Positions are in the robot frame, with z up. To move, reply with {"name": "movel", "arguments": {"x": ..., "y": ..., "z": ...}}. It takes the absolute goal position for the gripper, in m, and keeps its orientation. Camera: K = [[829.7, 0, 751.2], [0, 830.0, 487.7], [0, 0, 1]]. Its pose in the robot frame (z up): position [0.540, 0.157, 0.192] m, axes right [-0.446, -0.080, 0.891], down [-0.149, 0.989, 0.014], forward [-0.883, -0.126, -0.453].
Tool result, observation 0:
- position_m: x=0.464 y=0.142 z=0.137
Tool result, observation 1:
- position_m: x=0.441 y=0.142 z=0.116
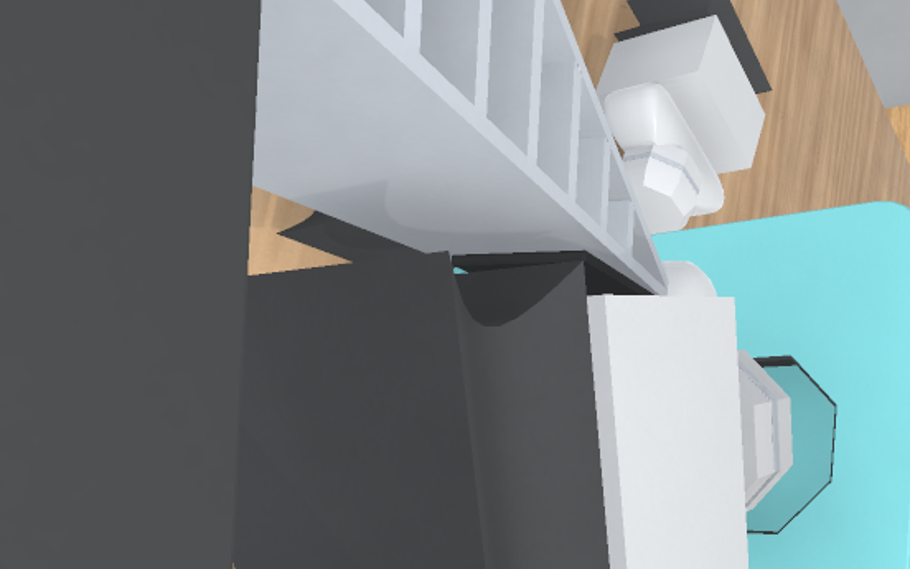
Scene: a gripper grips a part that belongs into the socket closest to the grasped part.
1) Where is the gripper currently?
x=0.441 y=0.142 z=0.116

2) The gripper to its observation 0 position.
{"name": "movel", "arguments": {"x": 0.464, "y": 0.142, "z": 0.137}}

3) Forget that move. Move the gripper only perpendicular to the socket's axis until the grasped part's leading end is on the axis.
{"name": "movel", "arguments": {"x": 0.441, "y": 0.144, "z": 0.118}}

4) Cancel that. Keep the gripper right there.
{"name": "movel", "arguments": {"x": 0.441, "y": 0.142, "z": 0.116}}
